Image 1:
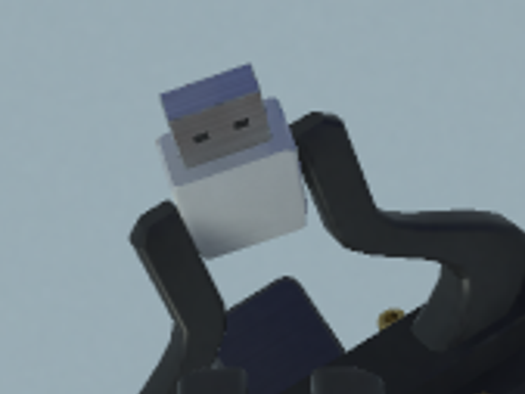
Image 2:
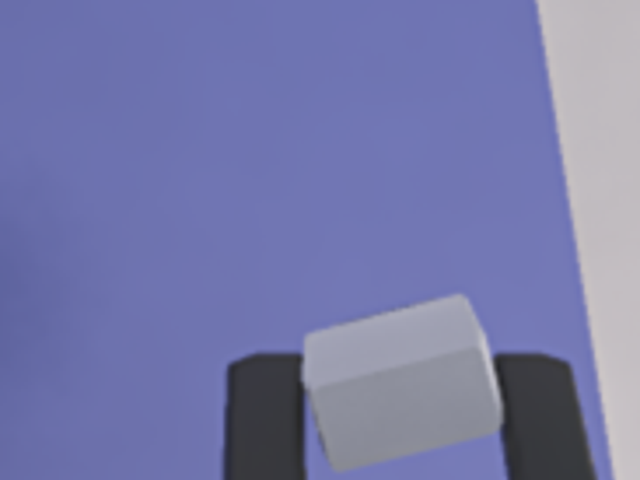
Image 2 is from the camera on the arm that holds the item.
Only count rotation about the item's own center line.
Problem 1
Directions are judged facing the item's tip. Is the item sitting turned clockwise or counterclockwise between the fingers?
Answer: clockwise

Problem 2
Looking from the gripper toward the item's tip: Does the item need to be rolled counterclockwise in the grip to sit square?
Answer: no

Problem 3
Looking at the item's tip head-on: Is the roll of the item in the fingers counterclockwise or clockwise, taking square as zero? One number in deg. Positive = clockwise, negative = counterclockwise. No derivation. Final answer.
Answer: 15

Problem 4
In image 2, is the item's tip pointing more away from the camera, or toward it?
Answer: away

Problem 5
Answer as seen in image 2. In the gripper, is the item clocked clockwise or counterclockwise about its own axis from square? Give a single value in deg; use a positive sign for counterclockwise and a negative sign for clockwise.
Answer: 15
